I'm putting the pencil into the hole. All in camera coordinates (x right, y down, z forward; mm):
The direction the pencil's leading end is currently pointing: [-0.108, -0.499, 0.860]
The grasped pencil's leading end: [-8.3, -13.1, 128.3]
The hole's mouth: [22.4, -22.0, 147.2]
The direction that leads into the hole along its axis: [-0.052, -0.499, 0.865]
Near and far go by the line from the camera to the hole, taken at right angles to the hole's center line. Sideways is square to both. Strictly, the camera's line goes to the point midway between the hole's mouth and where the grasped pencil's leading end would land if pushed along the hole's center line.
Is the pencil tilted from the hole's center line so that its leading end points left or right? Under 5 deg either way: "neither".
neither
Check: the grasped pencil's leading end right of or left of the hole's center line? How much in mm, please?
30.4 mm left
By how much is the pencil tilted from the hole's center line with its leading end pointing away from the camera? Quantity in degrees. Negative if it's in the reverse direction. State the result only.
-1
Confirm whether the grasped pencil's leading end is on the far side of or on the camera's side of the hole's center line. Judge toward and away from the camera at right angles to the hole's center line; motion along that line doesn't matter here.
camera's side
